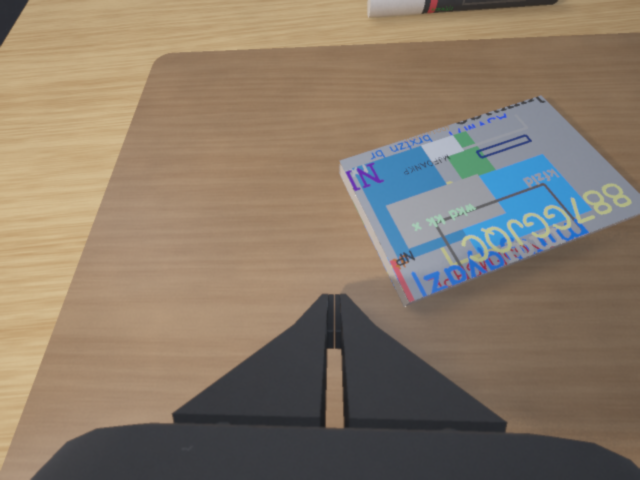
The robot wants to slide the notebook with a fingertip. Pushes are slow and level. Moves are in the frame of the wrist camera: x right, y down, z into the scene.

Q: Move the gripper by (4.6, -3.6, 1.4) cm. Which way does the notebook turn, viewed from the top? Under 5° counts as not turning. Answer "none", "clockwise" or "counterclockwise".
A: none

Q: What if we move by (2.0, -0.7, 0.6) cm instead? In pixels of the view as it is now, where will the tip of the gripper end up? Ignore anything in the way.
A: (376, 284)
